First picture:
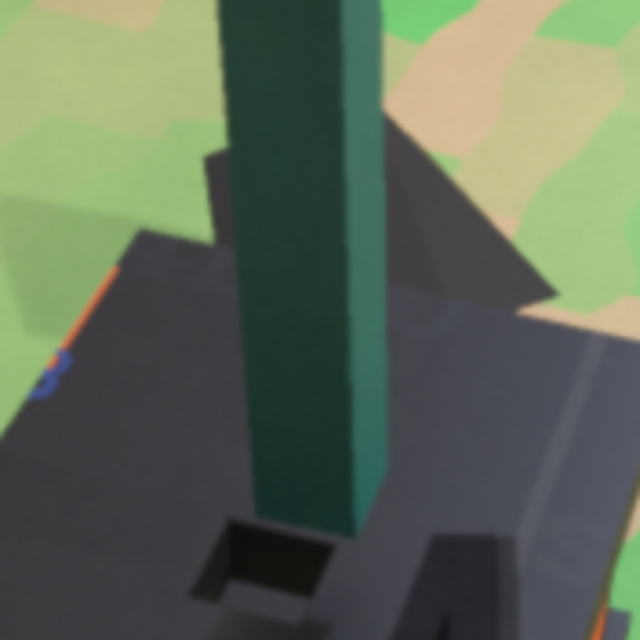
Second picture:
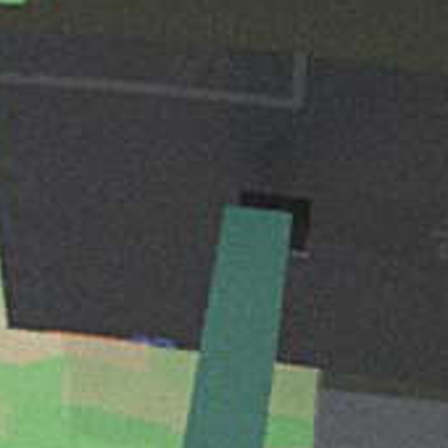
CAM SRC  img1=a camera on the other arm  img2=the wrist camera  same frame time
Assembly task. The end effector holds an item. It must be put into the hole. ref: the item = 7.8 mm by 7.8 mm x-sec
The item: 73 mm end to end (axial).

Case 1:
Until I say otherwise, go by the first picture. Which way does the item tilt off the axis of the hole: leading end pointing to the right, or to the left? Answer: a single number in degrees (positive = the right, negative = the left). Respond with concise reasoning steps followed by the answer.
Leading end at (322, 493)
30 mm back along its center line: (307, 151)
If it were straight, that would be at (327, 150)
The difference has a component of 20.2 px to the left
At about 15.67 px/mm, that's 20.2 / 15.67 = 1.3 mm
Its tail end leans asin(1.3 / 30) = 2° that way, so its leading end points to the right
So: 2
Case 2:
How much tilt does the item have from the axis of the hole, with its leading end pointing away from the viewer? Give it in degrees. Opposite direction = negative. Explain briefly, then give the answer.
Leading end at (322, 493)
30 mm back along its center line: (307, 151)
If it were straight, that would be at (327, 150)
The difference has a component of 1.6 px toward the viewer
At about 9.0 px/mm, that's 1.6 / 9.0 = 0.2 mm
Its tail end leans asin(0.2 / 30) = 0° that way
So: 0
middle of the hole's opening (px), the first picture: (262, 569)
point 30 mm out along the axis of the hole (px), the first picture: (258, 251)
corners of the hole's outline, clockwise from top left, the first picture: (228, 518), (335, 544), (298, 623), (187, 595)
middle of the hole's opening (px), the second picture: (274, 223)
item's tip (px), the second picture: (257, 234)
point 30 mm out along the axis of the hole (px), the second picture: (245, 391)
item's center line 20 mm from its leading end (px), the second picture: (239, 354)
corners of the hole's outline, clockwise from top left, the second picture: (241, 191), (312, 200), (305, 254), (237, 245)
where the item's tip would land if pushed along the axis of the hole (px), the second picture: (263, 195)
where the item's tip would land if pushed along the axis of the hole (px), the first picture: (320, 568)
